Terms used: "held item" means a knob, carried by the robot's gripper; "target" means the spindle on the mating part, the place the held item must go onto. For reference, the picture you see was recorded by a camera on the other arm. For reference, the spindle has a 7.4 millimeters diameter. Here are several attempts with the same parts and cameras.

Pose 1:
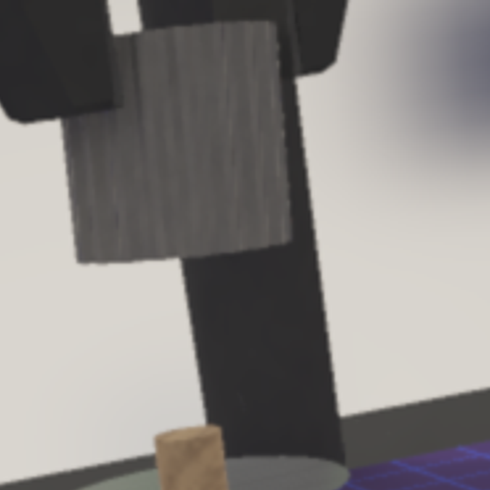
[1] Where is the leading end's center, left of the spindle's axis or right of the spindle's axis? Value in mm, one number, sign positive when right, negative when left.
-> 2.3
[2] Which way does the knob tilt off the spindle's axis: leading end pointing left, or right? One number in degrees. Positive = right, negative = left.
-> -2.3
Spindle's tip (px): [186, 433]
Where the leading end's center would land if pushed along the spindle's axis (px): [207, 426]
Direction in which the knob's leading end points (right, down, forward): [0.10, 0.95, 0.28]

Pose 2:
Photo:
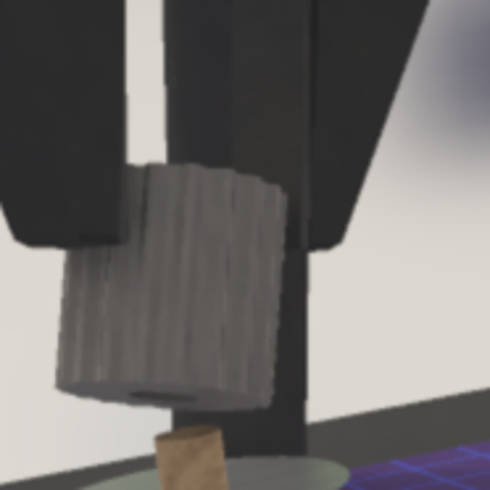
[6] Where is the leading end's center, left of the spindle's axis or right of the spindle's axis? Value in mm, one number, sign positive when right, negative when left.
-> -2.0
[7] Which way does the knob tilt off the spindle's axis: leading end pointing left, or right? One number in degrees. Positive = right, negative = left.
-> -12.3
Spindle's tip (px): [186, 433]
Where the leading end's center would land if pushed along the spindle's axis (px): [168, 440]
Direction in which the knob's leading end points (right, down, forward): [-0.08, 1.00, 0.02]

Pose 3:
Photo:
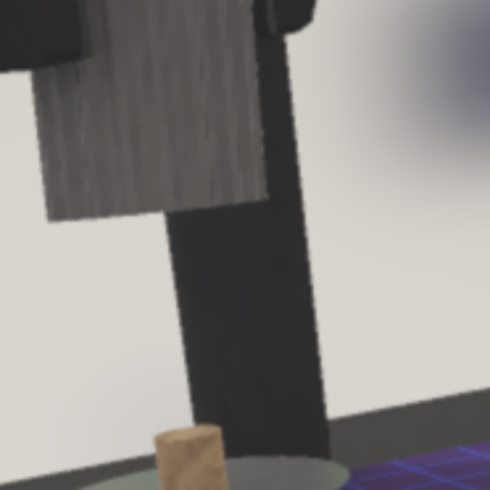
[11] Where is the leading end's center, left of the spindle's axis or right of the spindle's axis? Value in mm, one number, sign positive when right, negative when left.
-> 0.1
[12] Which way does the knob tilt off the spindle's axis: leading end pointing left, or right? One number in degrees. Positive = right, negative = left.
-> -2.3
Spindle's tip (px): [186, 433]
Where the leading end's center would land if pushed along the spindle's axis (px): [187, 433]
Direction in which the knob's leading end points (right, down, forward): [0.11, 0.96, 0.27]

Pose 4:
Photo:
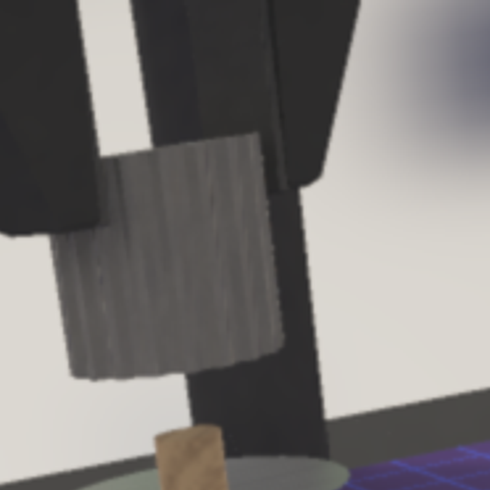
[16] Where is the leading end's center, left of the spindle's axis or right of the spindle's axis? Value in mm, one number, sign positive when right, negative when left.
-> 0.0
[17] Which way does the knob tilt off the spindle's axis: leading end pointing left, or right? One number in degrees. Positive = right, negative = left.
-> 0.0
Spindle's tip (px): [186, 433]
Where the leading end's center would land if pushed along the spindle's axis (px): [186, 433]
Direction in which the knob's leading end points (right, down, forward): [0.15, 0.95, 0.28]

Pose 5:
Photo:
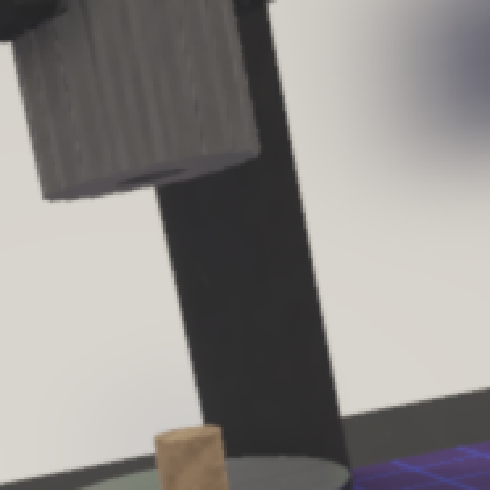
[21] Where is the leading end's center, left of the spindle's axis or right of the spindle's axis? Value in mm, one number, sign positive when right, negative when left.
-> 0.0
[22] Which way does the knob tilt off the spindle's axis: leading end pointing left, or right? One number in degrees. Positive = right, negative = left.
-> 3.5
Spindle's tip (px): [186, 433]
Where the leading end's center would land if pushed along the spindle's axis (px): [186, 433]
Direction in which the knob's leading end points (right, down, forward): [0.20, 0.97, 0.16]

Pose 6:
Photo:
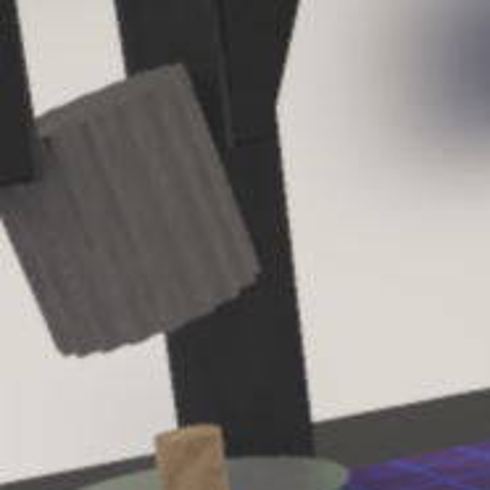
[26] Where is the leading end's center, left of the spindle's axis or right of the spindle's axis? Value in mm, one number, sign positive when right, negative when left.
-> -1.3
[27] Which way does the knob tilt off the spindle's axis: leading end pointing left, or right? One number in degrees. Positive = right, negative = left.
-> 13.8
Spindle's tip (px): [186, 433]
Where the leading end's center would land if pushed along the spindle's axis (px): [175, 436]
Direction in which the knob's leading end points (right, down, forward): [0.38, 0.84, 0.38]

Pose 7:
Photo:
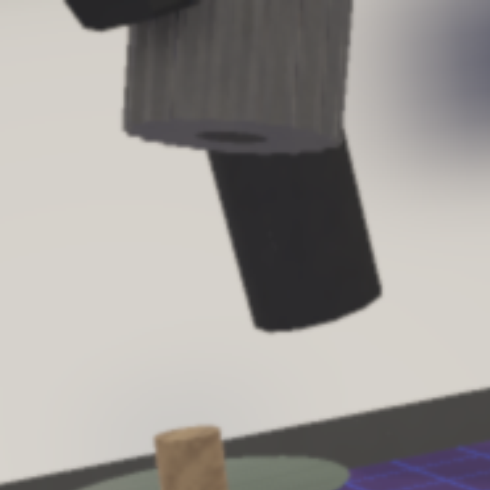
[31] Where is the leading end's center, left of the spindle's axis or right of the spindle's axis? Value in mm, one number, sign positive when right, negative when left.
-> 8.9
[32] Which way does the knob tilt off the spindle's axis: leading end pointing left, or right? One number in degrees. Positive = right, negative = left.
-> -11.6
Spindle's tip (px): [186, 433]
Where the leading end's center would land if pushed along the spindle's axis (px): [265, 417]
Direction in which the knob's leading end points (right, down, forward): [-0.06, 0.99, 0.15]

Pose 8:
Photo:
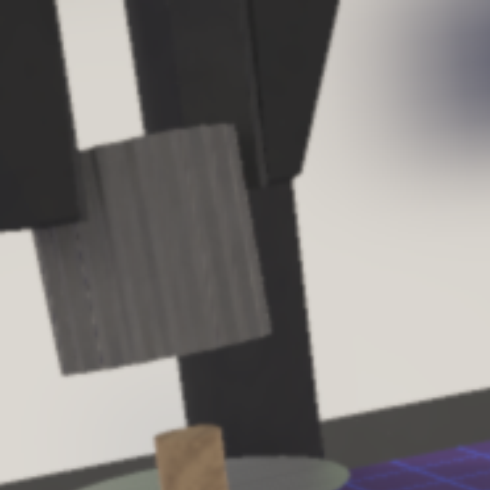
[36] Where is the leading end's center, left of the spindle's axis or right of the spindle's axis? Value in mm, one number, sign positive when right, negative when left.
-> -1.1
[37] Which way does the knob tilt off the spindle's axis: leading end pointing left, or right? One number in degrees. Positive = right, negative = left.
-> 3.1
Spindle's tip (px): [186, 433]
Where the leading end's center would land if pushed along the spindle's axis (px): [177, 432]
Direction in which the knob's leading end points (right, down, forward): [0.20, 0.96, 0.20]
